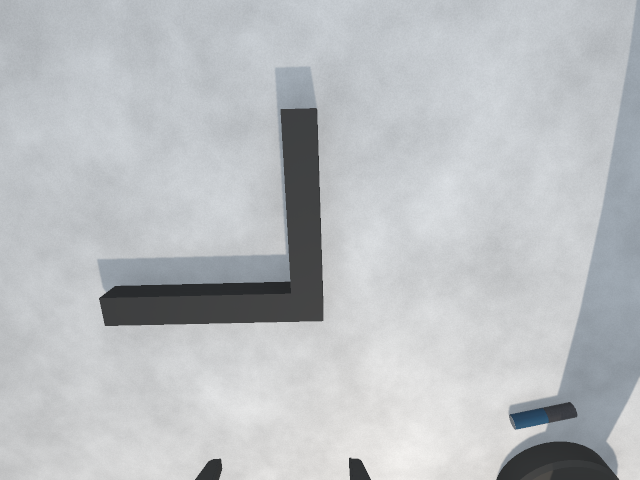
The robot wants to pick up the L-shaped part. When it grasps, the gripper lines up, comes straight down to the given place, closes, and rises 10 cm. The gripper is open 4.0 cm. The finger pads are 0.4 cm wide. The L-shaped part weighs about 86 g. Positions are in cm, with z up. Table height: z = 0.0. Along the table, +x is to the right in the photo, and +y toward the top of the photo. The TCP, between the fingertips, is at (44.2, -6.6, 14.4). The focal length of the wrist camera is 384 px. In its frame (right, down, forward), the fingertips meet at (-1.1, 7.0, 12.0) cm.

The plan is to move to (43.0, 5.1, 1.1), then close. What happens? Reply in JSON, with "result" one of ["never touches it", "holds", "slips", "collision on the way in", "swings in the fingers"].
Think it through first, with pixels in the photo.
Open fingertips: (246, 97) and (317, 96)
Their height above the table: 1.1 cm
Way in: clear.
Between the pads: nothing. They close 0.5 cm to the side of it.
Answer: {"result": "never touches it"}

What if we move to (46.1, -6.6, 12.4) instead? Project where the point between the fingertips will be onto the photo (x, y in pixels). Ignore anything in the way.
(342, 417)

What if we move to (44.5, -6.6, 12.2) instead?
(298, 412)
